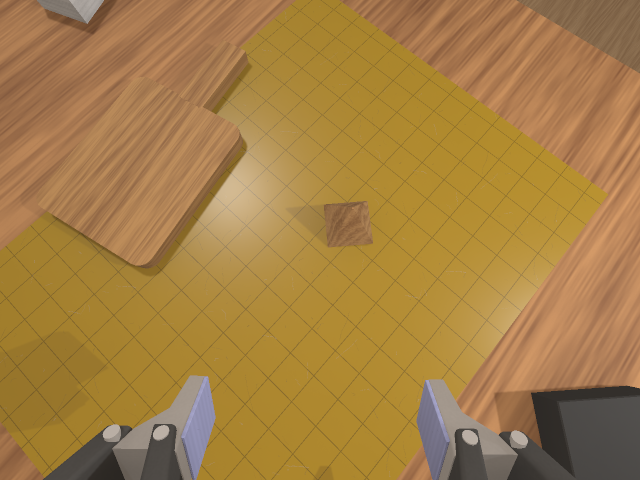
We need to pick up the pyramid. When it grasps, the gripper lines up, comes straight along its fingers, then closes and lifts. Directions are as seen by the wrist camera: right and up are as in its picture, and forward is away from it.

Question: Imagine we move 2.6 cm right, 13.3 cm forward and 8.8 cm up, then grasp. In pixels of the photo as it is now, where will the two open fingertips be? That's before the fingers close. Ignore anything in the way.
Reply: [300, 206] and [402, 207]

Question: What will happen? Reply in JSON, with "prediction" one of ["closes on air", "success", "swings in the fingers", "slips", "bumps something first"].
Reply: {"prediction": "success"}

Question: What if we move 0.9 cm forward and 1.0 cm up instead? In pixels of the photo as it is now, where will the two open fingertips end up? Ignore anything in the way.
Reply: [219, 364] and [413, 367]
